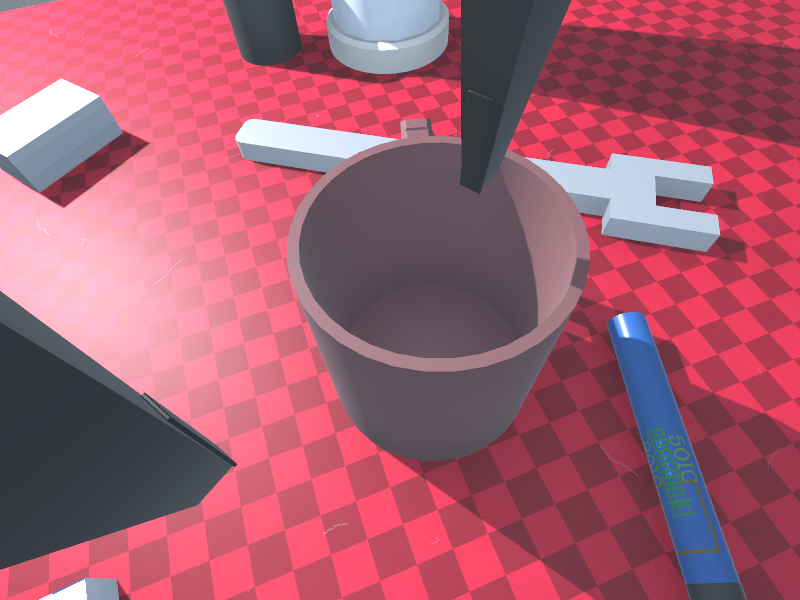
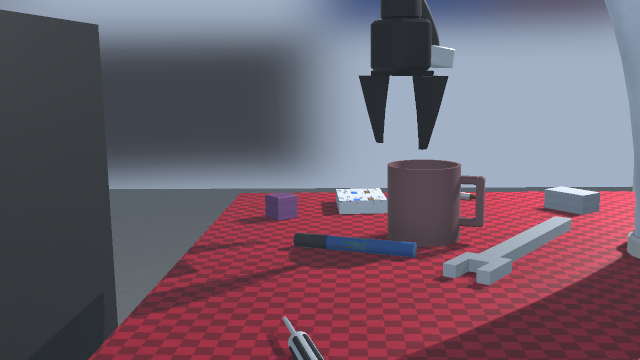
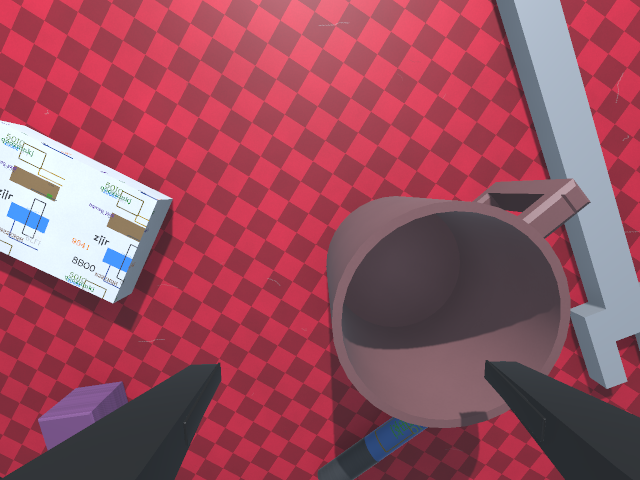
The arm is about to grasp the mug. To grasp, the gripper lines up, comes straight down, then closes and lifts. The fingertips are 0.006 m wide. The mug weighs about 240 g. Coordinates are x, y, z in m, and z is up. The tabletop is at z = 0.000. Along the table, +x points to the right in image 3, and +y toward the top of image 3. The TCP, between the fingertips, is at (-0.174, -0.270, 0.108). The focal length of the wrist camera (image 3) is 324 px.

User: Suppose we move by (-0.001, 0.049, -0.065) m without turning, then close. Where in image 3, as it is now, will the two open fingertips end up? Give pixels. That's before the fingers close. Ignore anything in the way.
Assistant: (253, 202) and (422, 200)

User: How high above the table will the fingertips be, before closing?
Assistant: 0.043 m

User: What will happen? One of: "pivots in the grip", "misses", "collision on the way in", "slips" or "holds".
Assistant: collision on the way in
